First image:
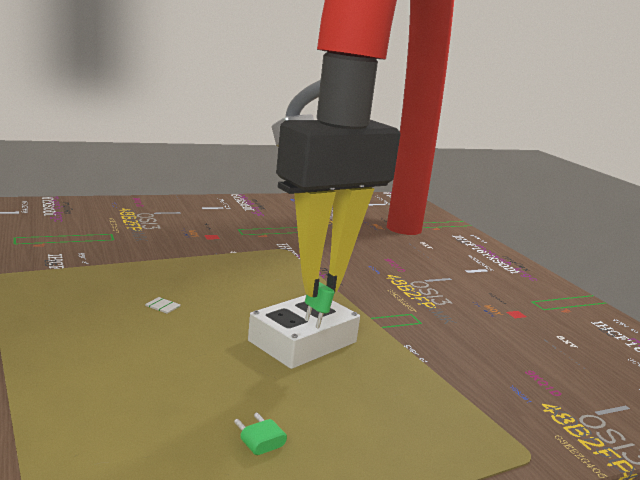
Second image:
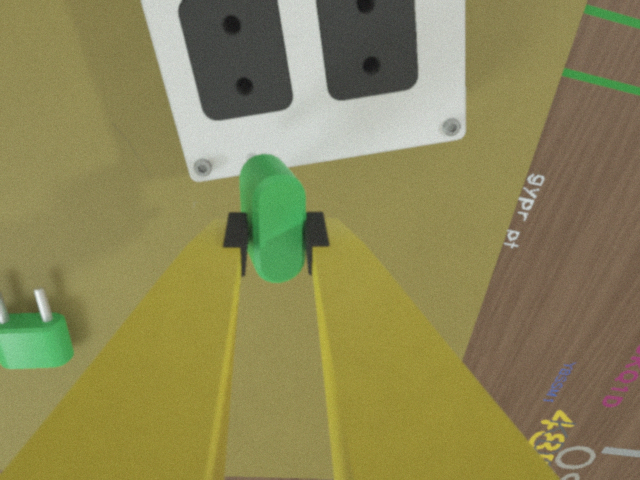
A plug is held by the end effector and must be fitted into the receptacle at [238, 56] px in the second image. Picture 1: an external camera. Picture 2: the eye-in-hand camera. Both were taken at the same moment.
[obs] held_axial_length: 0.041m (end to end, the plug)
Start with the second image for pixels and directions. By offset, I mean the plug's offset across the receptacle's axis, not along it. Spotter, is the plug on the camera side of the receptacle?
No
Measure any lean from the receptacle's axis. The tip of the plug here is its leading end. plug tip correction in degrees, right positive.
12
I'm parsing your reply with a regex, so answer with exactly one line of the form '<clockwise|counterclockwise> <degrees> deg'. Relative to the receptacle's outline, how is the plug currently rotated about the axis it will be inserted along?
clockwise 10 deg
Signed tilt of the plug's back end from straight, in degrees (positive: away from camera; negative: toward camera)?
-5°
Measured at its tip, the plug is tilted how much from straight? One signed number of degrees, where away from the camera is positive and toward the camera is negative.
+5°
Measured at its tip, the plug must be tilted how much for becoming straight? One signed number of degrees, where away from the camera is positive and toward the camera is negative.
-5°
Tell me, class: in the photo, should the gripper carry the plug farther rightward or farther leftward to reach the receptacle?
It should carry it farther leftward.
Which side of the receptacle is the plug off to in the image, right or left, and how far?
Right, 11.8 mm
